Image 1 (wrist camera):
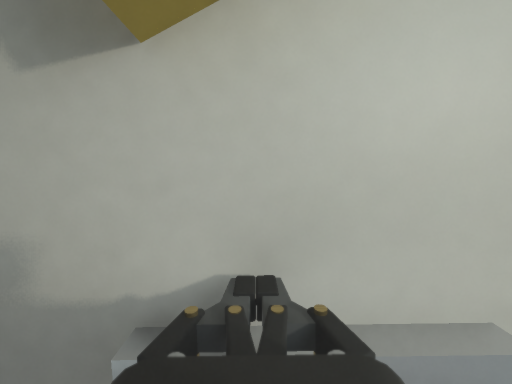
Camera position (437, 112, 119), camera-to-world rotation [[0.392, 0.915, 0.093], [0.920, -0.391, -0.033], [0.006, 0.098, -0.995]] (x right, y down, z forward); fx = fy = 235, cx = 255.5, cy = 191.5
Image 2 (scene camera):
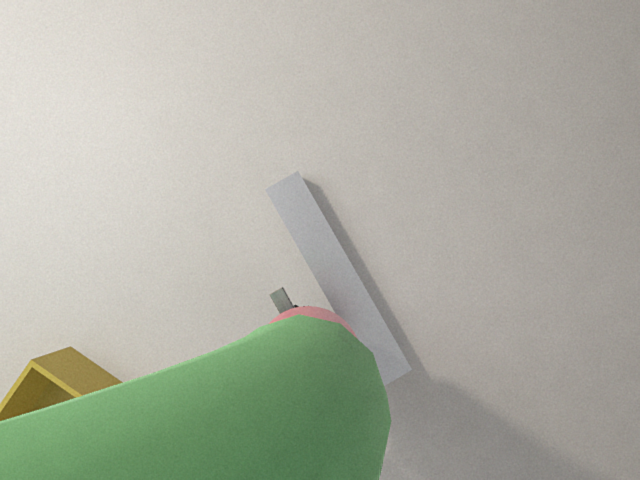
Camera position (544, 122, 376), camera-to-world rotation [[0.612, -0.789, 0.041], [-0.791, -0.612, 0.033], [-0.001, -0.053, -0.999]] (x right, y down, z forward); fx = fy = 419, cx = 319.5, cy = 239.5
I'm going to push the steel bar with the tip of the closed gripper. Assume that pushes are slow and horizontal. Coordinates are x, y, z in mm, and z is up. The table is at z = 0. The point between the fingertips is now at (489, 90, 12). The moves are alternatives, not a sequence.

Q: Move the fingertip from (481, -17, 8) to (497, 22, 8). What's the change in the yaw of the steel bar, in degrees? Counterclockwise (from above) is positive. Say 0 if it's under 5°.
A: 0

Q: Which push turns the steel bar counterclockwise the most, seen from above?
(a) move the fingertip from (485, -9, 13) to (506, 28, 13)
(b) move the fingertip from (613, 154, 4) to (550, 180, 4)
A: (b)

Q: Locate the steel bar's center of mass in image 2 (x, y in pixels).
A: (337, 278)
